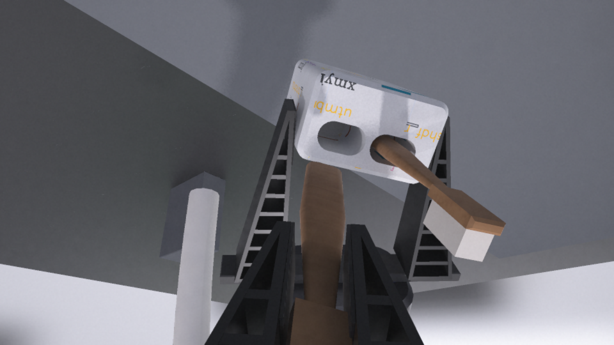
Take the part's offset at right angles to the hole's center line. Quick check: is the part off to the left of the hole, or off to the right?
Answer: It's off to the left.
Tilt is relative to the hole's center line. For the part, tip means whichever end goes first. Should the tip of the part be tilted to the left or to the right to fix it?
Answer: The tip should be tilted to the left.
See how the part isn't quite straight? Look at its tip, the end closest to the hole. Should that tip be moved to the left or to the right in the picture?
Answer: Left
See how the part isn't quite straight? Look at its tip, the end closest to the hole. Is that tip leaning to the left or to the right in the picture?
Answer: Right
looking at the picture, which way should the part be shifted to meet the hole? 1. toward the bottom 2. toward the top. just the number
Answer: 2
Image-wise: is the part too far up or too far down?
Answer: Too far down
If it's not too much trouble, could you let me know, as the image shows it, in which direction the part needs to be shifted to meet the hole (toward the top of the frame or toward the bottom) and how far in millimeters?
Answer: Toward the top of the frame, 6.7 mm
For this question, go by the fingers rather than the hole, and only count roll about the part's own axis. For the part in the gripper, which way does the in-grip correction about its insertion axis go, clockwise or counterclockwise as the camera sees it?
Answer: counterclockwise
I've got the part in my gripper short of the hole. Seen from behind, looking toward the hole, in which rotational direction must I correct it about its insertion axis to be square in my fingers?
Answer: Counter-clockwise
